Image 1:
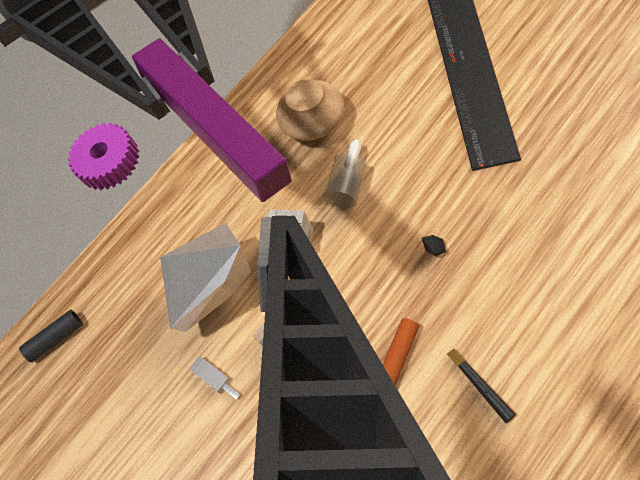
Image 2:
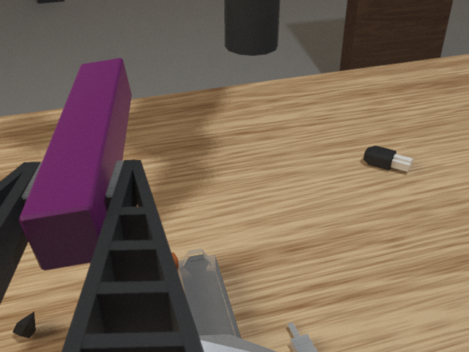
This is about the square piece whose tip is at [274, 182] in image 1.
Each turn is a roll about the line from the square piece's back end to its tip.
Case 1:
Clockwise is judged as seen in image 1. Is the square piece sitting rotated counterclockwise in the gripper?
no
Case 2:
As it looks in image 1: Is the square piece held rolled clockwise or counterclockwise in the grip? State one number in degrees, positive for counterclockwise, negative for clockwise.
-6.6
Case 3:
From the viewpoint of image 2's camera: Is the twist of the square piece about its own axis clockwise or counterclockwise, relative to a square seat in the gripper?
counterclockwise
